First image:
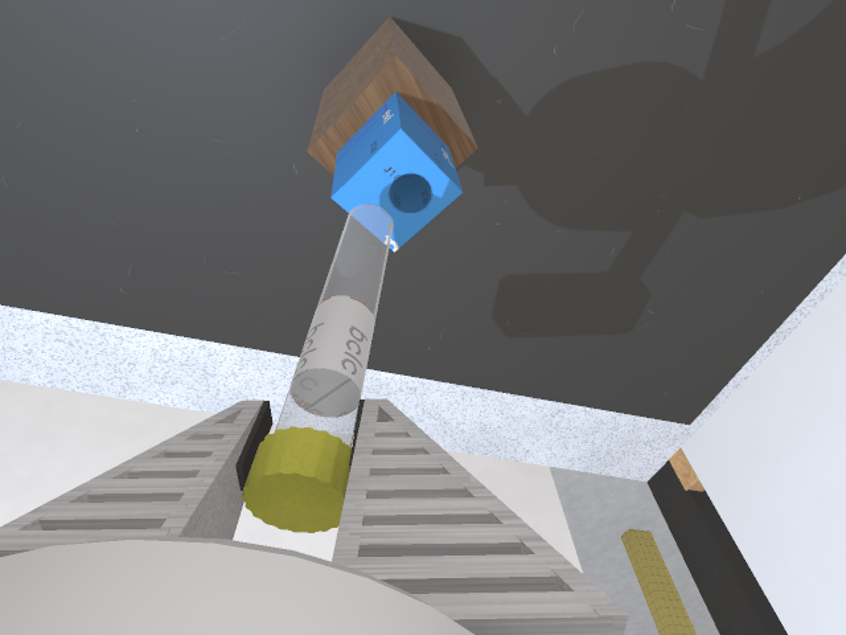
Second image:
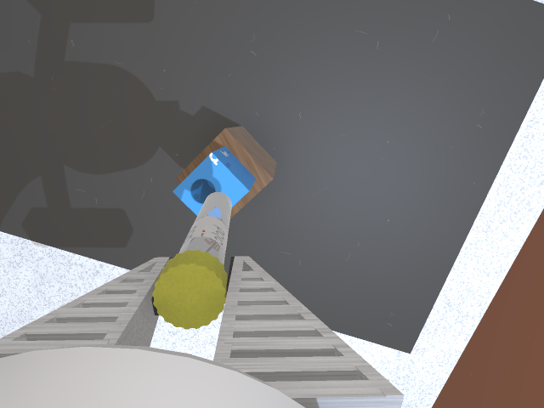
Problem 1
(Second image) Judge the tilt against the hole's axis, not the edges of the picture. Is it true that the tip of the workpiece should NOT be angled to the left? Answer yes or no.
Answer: yes

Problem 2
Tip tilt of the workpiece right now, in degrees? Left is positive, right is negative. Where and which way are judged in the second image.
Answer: +7°

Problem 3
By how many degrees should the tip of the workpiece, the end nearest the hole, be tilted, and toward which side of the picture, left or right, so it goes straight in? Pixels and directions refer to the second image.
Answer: 7° to the right

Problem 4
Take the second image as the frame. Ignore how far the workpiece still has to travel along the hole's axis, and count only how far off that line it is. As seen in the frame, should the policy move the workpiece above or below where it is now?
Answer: Above

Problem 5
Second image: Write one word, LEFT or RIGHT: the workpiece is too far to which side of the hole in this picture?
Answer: RIGHT

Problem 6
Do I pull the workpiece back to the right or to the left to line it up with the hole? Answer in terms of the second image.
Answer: left
